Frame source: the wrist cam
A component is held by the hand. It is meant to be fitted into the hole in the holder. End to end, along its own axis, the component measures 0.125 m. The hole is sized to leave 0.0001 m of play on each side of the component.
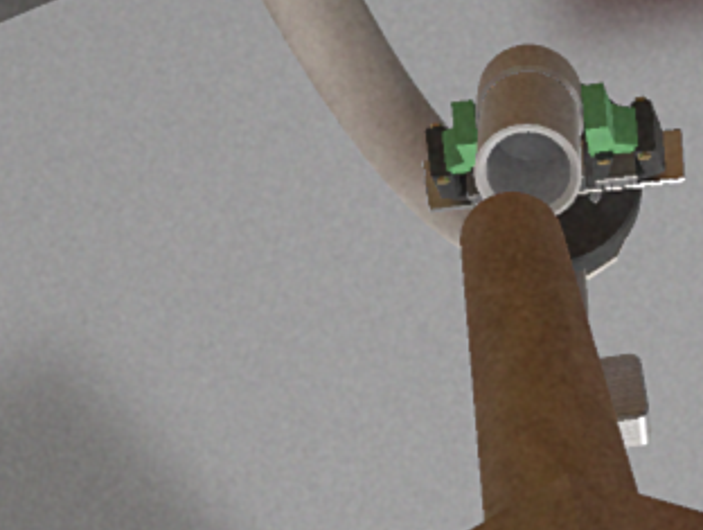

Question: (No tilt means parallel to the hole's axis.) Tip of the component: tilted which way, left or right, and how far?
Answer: 6° to the left
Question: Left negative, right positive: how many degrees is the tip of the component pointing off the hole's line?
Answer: -6°
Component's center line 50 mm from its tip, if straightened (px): (505, 385)
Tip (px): (511, 241)
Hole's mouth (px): (528, 175)
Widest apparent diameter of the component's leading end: 103 px
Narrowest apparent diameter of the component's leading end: 95 px
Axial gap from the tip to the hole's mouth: 50.7 mm
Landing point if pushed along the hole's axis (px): (516, 134)
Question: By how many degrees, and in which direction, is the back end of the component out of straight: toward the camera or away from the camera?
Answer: 10°, toward the camera
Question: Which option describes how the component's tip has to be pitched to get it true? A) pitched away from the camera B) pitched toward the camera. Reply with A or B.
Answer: B
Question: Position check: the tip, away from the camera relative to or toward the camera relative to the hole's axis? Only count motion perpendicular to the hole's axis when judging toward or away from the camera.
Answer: Toward
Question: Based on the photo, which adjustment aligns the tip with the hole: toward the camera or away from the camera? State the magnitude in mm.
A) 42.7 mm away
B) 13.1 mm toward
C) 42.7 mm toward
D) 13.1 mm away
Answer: D
